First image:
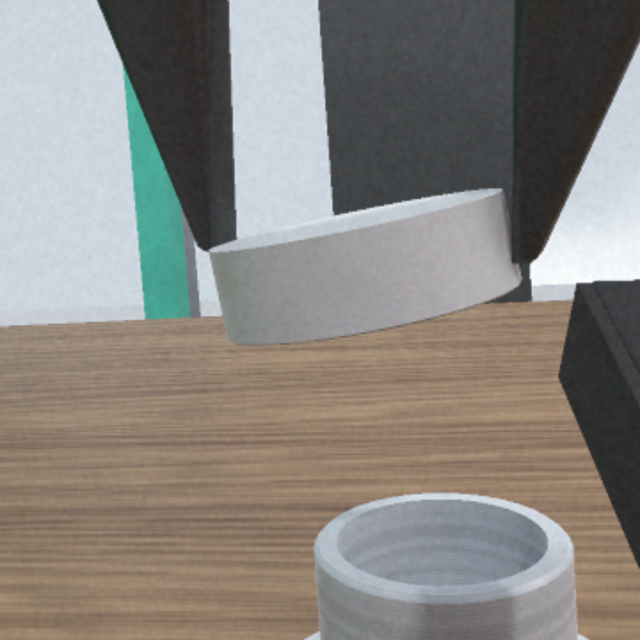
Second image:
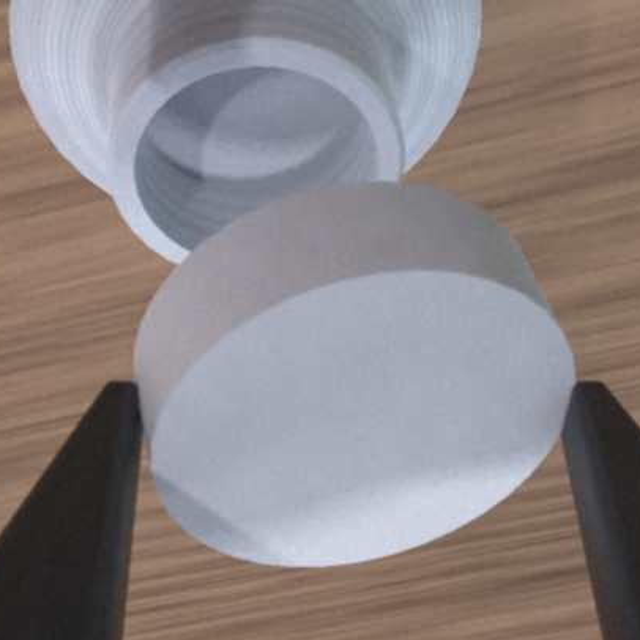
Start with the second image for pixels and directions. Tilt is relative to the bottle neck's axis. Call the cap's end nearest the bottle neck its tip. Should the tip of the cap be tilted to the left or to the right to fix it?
The tip should be tilted to the right.
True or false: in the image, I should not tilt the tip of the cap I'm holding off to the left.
True
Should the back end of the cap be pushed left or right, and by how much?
Left, 8°
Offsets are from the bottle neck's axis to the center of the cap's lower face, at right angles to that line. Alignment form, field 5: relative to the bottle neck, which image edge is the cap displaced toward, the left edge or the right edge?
Right edge
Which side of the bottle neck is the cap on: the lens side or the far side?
the lens side
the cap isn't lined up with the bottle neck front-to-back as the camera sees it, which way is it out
forward, toward the camera
